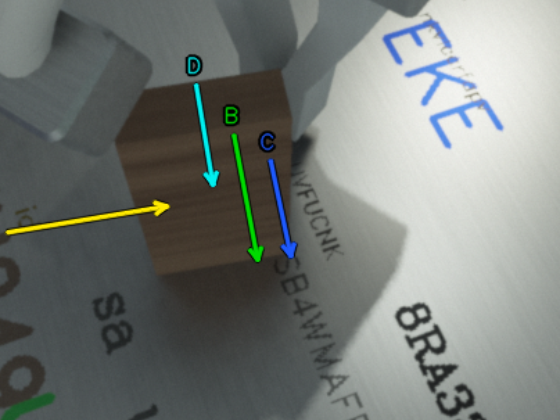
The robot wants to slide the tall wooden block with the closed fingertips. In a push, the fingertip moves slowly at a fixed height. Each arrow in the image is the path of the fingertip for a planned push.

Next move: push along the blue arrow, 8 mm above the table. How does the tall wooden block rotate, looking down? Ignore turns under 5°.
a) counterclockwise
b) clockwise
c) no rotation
b
